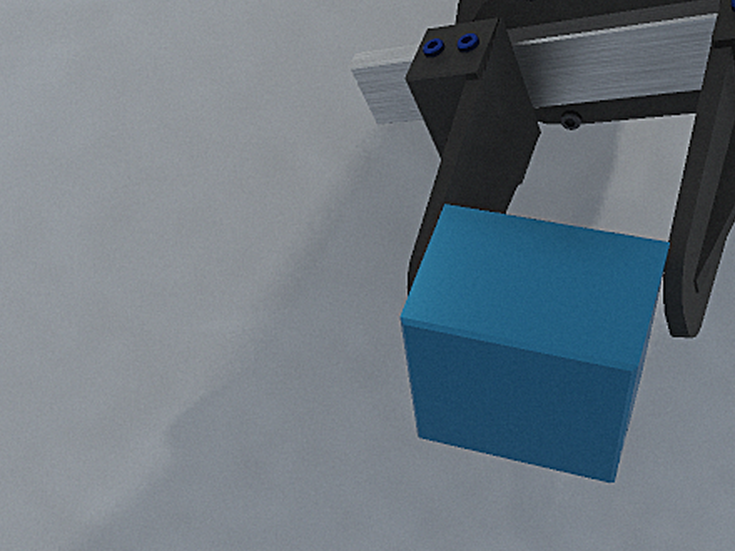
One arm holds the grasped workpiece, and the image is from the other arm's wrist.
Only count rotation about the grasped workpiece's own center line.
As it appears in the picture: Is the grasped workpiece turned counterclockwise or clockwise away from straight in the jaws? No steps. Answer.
clockwise
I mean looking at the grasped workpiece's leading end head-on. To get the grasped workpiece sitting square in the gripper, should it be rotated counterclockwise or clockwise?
counterclockwise
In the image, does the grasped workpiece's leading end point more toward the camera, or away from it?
toward
